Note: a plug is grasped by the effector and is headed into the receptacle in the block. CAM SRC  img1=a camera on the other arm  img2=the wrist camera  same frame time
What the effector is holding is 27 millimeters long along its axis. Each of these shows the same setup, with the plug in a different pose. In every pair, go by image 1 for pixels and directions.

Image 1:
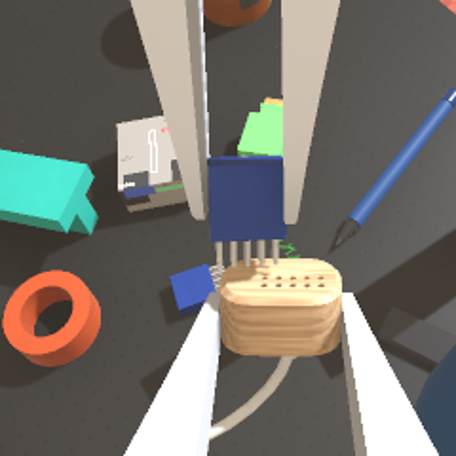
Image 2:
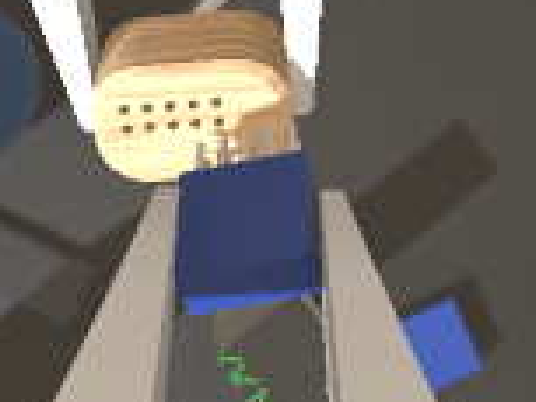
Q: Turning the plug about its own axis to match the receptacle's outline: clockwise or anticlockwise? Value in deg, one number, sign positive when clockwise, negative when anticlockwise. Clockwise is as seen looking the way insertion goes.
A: 9
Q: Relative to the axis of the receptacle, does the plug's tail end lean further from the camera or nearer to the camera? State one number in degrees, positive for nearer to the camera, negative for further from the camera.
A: -7
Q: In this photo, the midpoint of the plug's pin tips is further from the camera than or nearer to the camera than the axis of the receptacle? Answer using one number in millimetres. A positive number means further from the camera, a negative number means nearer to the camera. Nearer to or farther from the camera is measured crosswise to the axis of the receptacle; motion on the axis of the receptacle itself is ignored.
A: 4.2
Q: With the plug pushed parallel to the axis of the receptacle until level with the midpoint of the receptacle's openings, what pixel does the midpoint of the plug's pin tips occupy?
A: [247, 272]
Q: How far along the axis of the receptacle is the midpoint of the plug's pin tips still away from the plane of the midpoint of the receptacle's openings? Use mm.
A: 3.0 mm

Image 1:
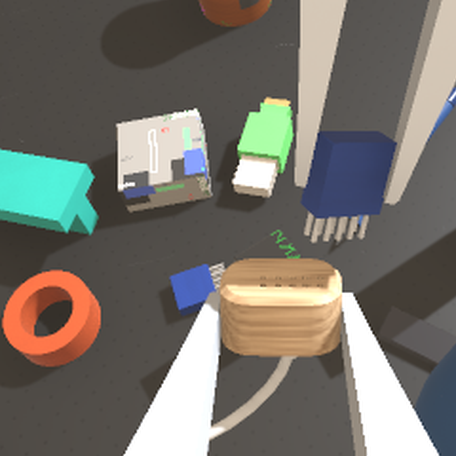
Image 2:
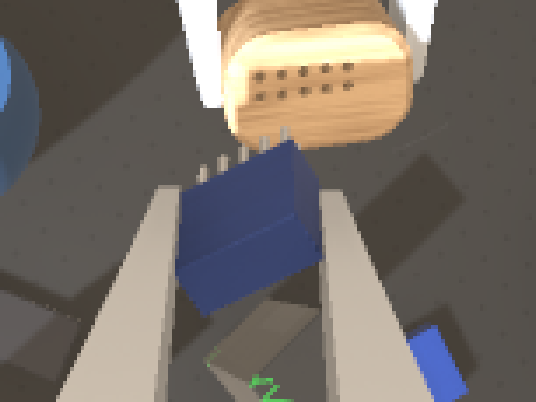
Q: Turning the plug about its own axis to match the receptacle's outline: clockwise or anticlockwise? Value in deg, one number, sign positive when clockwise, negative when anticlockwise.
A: 27
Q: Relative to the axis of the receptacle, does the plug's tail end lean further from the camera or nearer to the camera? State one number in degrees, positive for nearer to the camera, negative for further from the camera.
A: -1
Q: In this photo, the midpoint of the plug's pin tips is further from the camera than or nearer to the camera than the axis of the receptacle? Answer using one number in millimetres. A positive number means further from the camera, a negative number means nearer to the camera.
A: 7.3
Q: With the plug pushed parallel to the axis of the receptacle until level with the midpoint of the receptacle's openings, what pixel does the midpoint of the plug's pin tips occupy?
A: [333, 267]
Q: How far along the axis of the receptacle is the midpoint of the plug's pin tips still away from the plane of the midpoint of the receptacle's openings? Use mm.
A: 9.2 mm

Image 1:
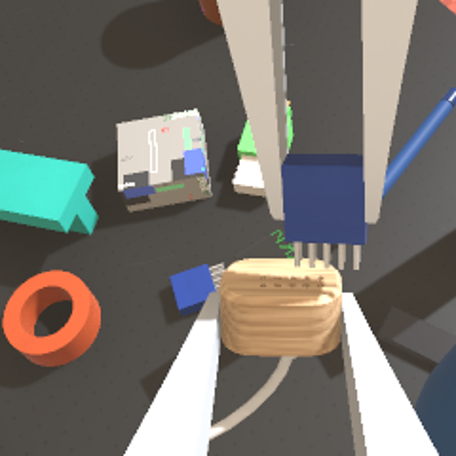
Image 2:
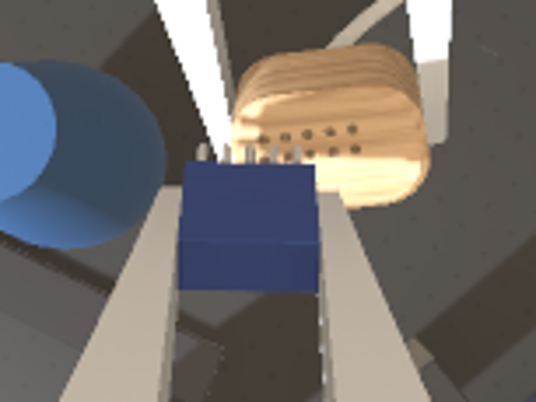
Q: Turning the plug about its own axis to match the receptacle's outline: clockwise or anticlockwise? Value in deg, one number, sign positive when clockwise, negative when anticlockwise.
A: -10
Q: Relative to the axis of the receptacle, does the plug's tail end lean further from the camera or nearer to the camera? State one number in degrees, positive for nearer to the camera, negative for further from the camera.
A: -1
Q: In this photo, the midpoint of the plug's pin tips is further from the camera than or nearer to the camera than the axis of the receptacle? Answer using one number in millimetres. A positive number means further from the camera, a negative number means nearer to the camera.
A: -2.1
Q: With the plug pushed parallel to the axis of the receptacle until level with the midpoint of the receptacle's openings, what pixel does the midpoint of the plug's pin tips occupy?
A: [326, 286]
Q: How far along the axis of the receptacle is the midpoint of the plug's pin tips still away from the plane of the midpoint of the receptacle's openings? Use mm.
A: 6.5 mm

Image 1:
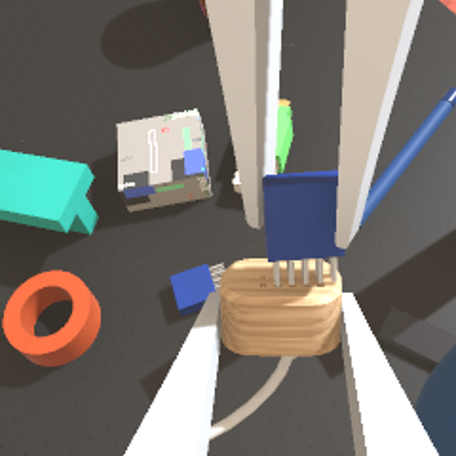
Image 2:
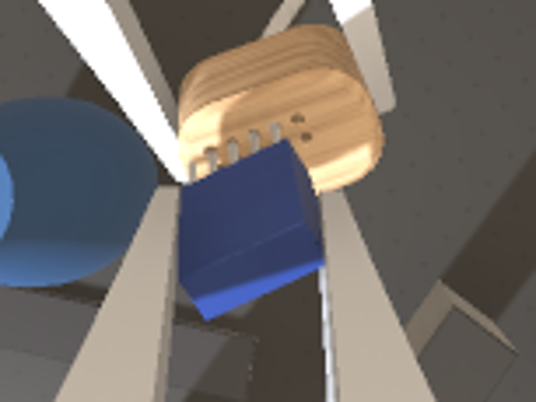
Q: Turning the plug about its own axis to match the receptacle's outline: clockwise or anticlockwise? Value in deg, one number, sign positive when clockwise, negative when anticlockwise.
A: 6
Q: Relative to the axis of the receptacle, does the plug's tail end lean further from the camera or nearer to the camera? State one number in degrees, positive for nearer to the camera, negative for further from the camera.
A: -3
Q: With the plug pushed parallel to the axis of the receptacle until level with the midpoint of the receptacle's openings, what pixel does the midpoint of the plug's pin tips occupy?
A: [305, 281]
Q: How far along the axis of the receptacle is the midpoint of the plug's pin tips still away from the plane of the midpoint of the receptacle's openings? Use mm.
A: 0.5 mm

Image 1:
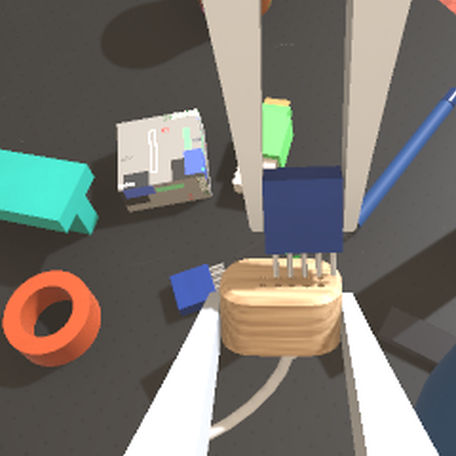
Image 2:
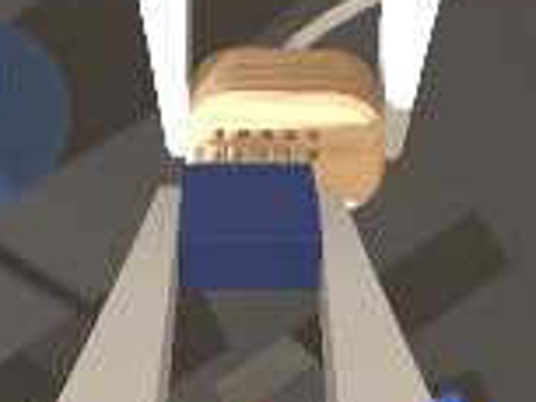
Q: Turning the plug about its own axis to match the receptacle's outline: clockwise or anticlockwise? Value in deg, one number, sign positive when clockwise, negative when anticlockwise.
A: 0
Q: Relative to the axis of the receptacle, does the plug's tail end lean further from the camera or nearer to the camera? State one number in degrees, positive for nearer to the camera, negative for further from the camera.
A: 1
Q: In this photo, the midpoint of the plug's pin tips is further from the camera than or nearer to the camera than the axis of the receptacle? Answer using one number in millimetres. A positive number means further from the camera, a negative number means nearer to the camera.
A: 1.4
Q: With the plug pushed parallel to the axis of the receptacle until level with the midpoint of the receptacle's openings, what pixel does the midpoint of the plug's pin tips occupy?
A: [304, 278]
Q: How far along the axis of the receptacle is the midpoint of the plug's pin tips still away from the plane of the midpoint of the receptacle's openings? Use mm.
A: 2.0 mm

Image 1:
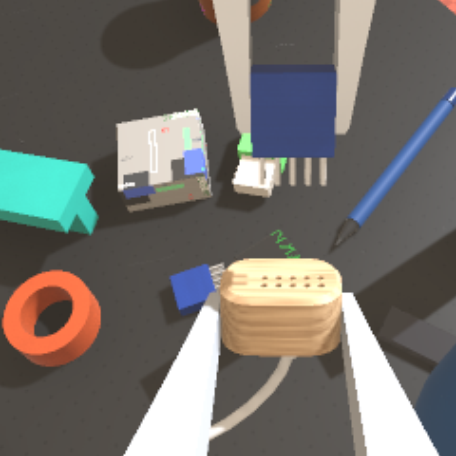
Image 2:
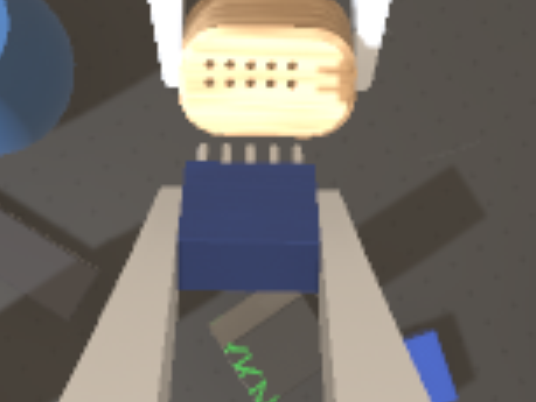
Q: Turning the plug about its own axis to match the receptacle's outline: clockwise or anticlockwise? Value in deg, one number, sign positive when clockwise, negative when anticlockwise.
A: 0
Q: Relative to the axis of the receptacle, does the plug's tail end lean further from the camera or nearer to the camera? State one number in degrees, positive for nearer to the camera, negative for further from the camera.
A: 0
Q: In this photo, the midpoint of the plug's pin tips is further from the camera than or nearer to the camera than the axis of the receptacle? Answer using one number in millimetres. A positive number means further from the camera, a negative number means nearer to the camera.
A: 0.0
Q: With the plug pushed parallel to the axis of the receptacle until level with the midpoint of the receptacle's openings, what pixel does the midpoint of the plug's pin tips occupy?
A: [292, 281]
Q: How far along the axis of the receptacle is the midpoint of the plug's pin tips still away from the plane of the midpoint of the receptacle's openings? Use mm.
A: 27.0 mm
